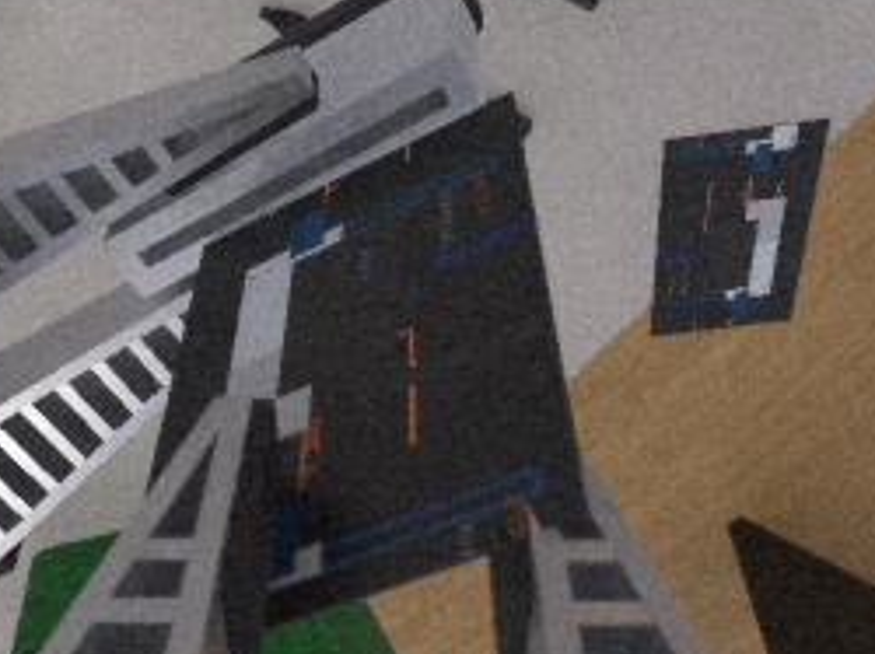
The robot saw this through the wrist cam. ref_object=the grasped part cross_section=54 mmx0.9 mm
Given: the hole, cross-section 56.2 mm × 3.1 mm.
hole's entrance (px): [285, 182]
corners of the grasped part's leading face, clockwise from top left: [210, 241], [503, 94], [505, 99], [213, 245]
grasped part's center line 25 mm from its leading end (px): [345, 263]
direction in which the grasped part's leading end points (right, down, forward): [0.00, -0.70, 0.71]
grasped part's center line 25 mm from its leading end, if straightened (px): [344, 258]
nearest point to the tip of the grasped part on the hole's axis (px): [285, 187]
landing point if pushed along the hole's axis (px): [351, 169]
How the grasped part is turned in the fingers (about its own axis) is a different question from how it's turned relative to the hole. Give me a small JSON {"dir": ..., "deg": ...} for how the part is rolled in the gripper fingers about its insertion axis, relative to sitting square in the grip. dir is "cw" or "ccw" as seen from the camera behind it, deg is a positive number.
{"dir": "ccw", "deg": 28}
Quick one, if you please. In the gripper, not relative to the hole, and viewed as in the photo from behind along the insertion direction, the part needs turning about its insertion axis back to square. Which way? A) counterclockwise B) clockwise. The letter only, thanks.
B
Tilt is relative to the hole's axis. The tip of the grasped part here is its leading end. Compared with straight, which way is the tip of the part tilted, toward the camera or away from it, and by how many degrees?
Toward the camera, 2°
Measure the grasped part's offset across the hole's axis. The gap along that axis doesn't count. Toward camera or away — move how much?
4 mm away from the camera.
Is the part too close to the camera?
Yes.
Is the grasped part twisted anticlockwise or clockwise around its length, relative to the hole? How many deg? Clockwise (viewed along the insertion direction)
1° clockwise
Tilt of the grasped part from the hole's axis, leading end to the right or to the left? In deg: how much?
0°
